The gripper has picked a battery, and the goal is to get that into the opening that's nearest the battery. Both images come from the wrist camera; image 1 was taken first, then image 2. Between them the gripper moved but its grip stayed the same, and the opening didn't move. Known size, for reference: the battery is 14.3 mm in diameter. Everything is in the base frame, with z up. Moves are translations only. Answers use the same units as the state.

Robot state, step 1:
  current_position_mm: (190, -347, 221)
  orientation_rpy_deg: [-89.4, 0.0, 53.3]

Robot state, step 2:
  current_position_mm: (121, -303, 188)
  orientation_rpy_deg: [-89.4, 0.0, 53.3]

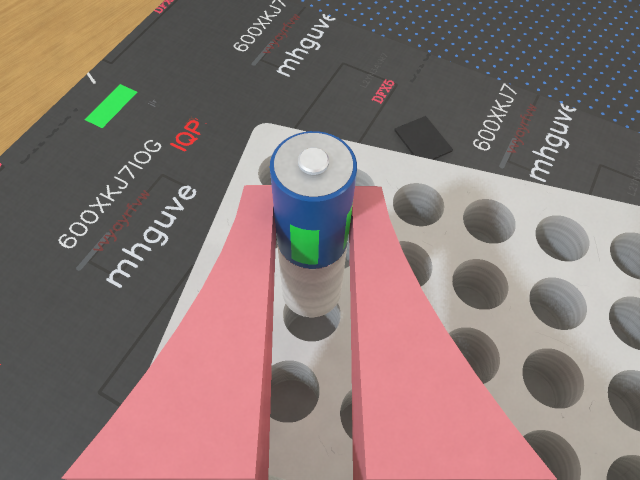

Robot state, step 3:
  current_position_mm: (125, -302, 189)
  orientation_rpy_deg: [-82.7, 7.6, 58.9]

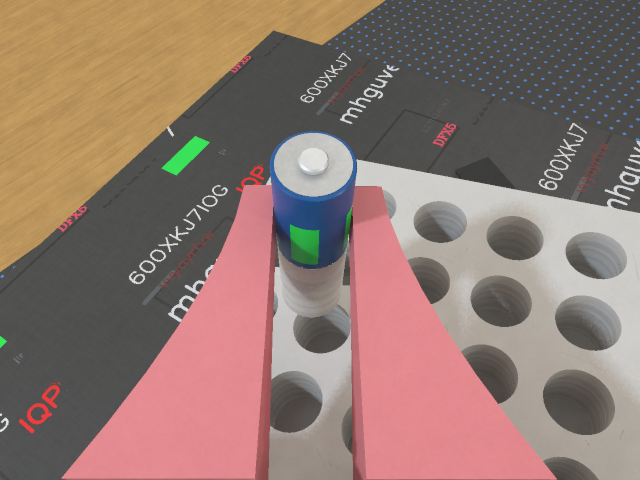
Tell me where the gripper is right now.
(125, -302, 189)
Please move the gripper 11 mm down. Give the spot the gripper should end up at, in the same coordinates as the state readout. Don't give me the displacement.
(125, -302, 178)
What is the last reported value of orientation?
[-82.7, 7.6, 58.9]
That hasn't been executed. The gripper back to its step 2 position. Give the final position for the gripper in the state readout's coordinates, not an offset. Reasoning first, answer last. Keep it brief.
Now at (125, -302, 189)
Move by (-4, -1, -1)
x: 125 - 4 = 121
y: -302 - 1 = -303
z: 189 - 1 = 188
Answer: (121, -303, 188)
